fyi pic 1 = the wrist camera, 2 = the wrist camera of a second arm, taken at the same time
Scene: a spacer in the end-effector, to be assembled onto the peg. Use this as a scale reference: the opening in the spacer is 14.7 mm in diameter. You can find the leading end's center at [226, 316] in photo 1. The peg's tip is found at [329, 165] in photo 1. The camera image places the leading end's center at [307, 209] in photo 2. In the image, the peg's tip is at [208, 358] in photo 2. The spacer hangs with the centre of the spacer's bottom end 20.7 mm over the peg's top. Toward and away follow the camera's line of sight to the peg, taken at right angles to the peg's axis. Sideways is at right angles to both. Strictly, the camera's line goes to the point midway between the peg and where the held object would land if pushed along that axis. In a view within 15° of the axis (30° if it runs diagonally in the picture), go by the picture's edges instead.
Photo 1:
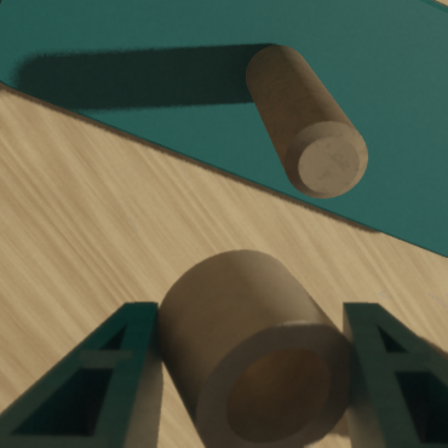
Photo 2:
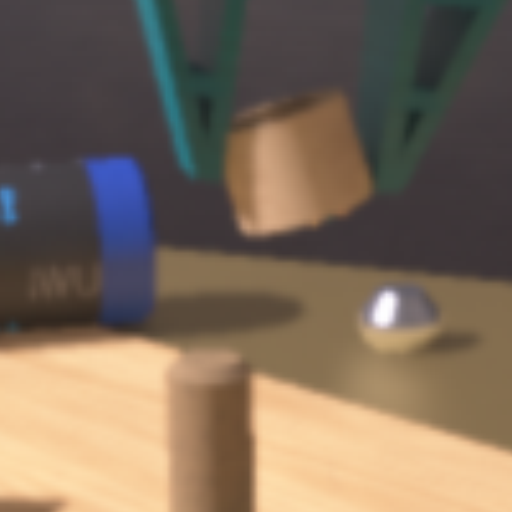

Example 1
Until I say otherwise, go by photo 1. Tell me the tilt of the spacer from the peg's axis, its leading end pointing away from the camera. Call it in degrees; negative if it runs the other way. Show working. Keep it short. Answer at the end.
If it were straight, the spacer would be seen about 35° from end-on
It's seen about 42° from end-on
Its rear end leans 42 - 35 = 7° farther from the camera, so its leading end points closer to the camera
So: -7
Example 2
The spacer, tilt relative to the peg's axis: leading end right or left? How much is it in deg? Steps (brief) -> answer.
Leading end at [226, 316]
10 mm back along its center line: [254, 359]
If it were straight, that would be at [235, 359]
The difference has a component of 18.2 px right
At about 7.33 px/mm, that's 18.2 / 7.33 = 2.5 mm
Its rear end leans asin(2.5 / 10) = 14° that way, so its leading end points left
So: 14° left
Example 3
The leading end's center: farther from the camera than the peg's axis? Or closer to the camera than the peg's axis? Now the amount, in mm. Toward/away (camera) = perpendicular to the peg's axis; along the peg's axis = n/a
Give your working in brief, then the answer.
Photo 1: leading end at [226, 316], peg at [329, 165]
Photo 2: leading end at [307, 209], peg at [208, 358]
Let g be the gap along the axis, d the offset away from photo 1's camera, and s the offset to the right in photo 1
s ≈ -23.0 mm
In photo 1 it looks 12.1 mm out along the axis: 0.47 g + 0.87 d + 0.16 s = 12.1
In photo 2 it looks 24.6 mm out along the axis: 0.96 g + 0.25 d - 0.13 s = 24.6
Solving: g = 20.7 mm, d = 7.0 mm
So: 7.0 mm farther
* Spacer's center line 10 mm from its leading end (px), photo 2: [289, 154]
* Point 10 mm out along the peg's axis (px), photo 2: [206, 298]
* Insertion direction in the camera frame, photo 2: [0.04, 0.98, 0.19]
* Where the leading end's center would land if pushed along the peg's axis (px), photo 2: [309, 328]
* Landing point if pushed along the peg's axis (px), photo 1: [213, 245]
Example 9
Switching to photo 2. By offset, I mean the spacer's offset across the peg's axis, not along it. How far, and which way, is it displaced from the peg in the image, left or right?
16.8 mm right
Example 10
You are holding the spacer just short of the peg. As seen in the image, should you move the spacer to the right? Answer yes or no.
No
